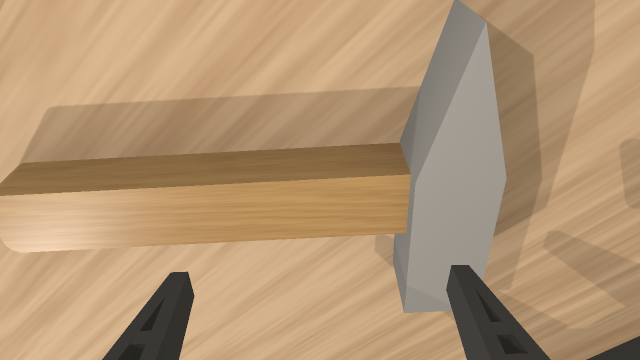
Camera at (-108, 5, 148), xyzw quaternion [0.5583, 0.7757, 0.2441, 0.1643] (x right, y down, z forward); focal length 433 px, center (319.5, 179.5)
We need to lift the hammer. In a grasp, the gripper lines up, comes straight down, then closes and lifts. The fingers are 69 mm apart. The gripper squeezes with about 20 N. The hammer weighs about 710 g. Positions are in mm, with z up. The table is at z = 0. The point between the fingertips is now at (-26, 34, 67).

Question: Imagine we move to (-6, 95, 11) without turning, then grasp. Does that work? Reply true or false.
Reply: true
